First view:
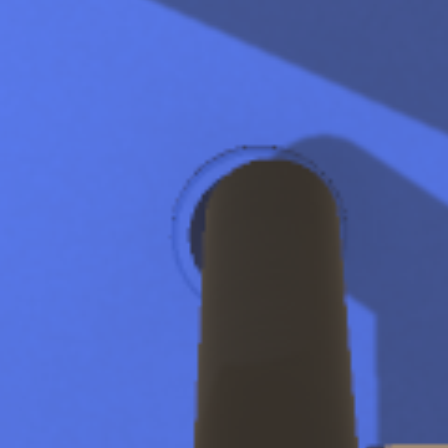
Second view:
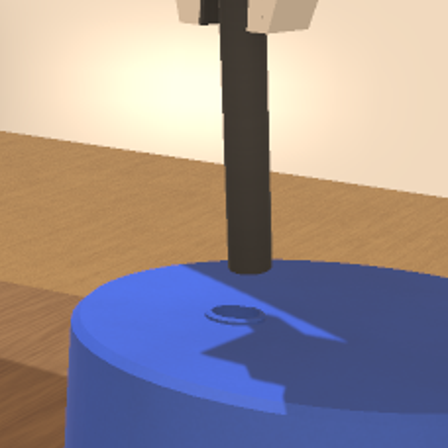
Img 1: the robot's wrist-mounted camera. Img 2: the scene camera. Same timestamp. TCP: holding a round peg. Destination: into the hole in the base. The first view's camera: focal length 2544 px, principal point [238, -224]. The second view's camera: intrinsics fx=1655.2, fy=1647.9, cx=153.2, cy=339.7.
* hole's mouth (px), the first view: [259, 236]
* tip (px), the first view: [271, 221]
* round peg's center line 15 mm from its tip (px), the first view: [273, 320]
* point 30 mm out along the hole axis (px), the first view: [260, 344]
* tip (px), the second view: [250, 266]
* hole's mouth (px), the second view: [235, 311]
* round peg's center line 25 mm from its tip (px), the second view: [246, 144]
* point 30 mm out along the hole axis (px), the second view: [247, 160]
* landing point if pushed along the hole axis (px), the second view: [246, 310]
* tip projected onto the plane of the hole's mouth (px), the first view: [270, 195]

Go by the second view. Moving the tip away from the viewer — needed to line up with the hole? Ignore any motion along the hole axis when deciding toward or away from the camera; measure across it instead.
no

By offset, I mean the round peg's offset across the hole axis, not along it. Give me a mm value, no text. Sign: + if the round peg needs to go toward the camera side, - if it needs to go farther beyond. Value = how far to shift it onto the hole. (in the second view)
2

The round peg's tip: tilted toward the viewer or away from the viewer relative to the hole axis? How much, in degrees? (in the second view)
away, 10 degrees

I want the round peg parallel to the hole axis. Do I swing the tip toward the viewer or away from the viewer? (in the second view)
toward

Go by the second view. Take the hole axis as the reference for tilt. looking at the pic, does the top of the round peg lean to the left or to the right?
left

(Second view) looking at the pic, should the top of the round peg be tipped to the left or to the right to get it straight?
right
